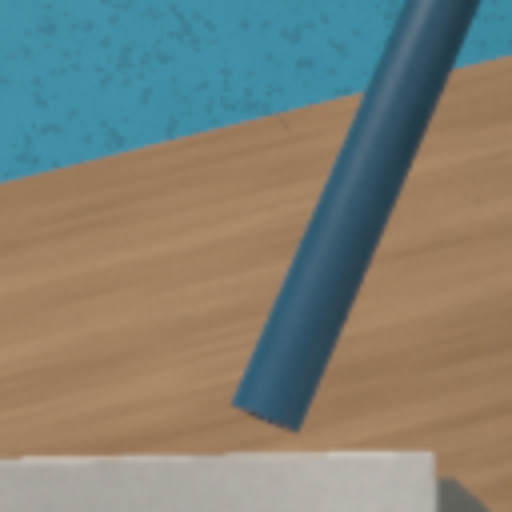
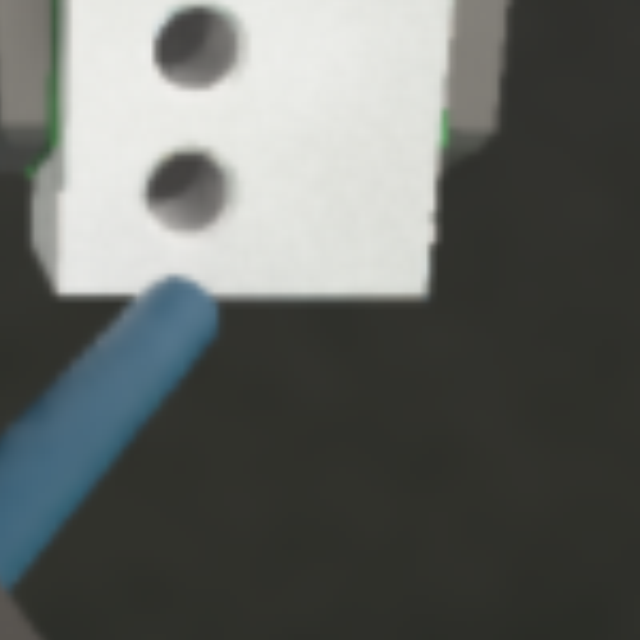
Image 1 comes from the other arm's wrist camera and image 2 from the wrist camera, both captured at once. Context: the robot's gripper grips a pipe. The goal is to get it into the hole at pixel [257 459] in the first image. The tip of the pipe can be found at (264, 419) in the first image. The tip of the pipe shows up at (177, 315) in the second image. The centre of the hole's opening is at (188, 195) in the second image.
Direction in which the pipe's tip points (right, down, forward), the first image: [-0.40, 0.91, -0.13]
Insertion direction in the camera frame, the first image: [0.02, 0.99, -0.12]
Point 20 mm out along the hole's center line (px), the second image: (246, 264)
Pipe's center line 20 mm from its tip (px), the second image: (108, 392)
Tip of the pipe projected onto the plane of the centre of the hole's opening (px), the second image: (168, 302)
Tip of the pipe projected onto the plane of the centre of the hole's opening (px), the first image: (265, 461)
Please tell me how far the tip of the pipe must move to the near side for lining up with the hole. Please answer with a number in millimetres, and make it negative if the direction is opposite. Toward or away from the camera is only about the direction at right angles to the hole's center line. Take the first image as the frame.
8.7
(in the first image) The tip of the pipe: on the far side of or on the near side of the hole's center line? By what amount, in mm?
Far side, 8.7 mm
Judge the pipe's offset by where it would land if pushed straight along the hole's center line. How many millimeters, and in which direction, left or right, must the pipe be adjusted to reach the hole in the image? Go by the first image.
0.6 mm, left
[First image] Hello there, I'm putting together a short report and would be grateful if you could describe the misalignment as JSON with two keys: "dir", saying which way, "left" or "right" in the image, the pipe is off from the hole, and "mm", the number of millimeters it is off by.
{"dir": "right", "mm": 0.6}
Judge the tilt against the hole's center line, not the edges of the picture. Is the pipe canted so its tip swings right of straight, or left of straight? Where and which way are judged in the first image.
Left
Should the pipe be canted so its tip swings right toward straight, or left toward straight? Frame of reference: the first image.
Right
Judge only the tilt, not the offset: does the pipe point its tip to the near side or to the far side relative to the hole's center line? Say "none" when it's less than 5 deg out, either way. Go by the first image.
none
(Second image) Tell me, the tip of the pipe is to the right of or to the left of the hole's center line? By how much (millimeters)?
Left, 1.2 mm
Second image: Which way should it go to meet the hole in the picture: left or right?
Right
